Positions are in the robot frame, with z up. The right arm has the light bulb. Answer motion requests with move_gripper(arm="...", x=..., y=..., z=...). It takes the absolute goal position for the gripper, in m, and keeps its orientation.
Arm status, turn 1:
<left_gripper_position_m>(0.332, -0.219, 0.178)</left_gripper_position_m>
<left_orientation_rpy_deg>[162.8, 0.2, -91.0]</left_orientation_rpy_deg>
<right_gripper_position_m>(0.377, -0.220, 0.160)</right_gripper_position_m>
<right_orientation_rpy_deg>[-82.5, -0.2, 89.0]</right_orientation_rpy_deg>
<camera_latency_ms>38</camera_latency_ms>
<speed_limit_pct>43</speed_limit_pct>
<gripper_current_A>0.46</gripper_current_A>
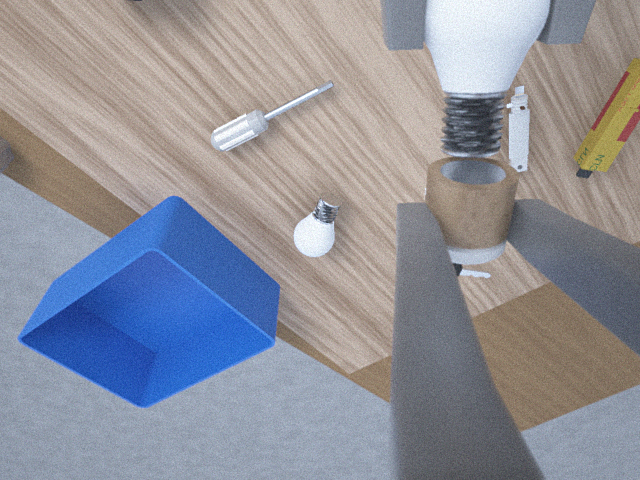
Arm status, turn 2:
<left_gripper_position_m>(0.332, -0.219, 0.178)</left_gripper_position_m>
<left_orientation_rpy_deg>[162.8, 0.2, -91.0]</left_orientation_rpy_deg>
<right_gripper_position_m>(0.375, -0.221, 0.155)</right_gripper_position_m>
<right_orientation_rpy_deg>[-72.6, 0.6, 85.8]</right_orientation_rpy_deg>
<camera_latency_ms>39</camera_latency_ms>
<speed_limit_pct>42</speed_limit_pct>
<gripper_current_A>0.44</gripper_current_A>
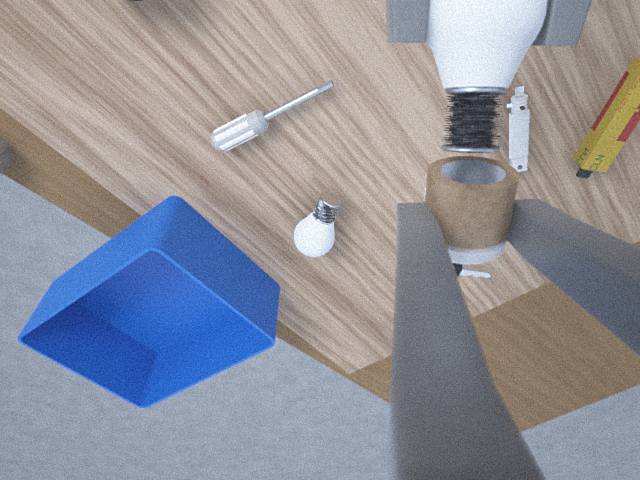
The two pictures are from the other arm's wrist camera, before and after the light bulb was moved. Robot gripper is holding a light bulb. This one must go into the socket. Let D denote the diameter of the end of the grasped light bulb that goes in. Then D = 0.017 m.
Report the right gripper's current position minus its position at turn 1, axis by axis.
(-0.002, -0.001, -0.005)
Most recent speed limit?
42%
